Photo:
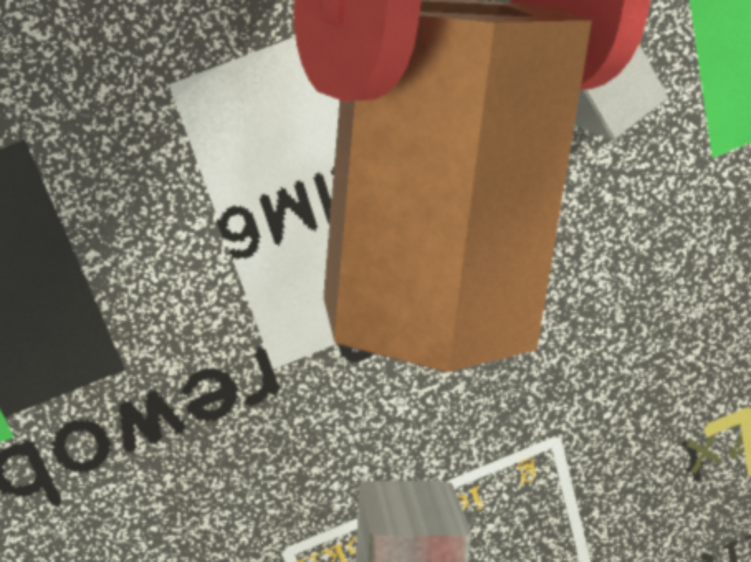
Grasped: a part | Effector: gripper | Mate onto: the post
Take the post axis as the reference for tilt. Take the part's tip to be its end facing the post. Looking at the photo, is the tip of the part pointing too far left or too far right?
It's pointing too far left.
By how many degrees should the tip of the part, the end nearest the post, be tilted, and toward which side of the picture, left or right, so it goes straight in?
2° to the right
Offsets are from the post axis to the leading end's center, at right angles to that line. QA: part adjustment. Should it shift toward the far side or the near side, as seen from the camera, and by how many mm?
Near side, 4.0 mm
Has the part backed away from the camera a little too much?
Yes
